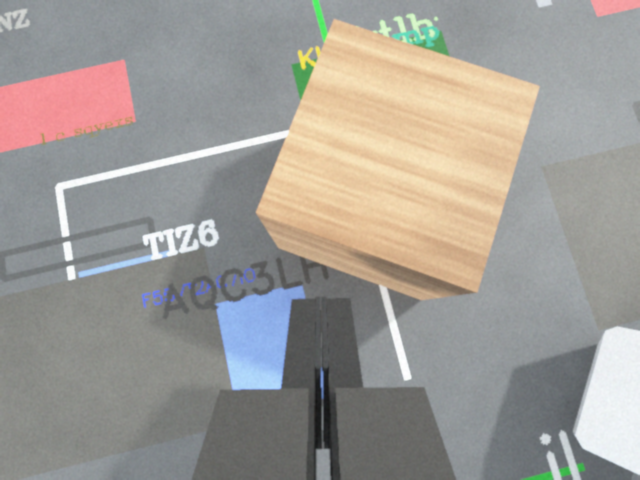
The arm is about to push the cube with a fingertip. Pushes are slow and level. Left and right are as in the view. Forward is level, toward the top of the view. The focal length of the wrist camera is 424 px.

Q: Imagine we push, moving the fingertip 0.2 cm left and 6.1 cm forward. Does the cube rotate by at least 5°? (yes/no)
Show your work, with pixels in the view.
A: The push goes from (321, 331) to (313, 130).
In the view, it goes mostly up.
The center of mass is at (384, 182). Projected to the push's height, it's at (396, 158).
The push's line passes left of the center of mass.
Pushing up, left of the center of mass, turns it clockwise.
Answer: yes
